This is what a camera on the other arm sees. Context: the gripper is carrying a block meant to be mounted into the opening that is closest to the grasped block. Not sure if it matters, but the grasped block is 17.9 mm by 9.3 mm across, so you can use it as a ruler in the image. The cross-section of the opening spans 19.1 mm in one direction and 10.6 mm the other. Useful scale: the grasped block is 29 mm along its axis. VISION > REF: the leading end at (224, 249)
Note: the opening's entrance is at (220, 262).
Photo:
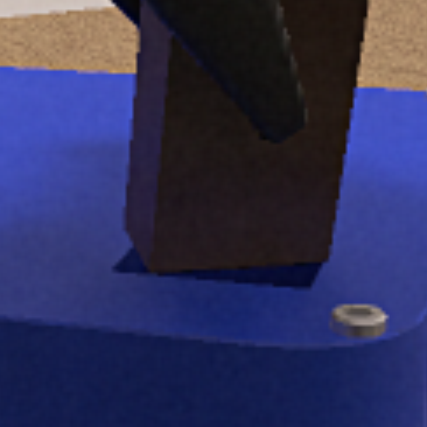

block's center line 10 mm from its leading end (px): (235, 154)
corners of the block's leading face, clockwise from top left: (130, 235), (290, 226), (319, 264), (153, 274)
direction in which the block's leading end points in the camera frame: [-0.08, 0.88, 0.47]
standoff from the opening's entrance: 0.1 cm
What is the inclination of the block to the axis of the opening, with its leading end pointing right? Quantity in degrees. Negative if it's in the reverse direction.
-5
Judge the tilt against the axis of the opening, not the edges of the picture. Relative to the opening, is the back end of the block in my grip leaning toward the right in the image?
Yes
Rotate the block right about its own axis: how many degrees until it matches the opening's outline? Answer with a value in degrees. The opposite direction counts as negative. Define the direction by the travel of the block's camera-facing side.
-31
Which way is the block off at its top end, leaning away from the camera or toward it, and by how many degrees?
Toward the camera, 9°
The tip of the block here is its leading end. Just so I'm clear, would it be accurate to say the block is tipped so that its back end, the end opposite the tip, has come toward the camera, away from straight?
Yes
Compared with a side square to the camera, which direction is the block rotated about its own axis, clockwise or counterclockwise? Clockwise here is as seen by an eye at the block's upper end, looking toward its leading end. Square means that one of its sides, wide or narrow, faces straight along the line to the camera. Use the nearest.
counterclockwise
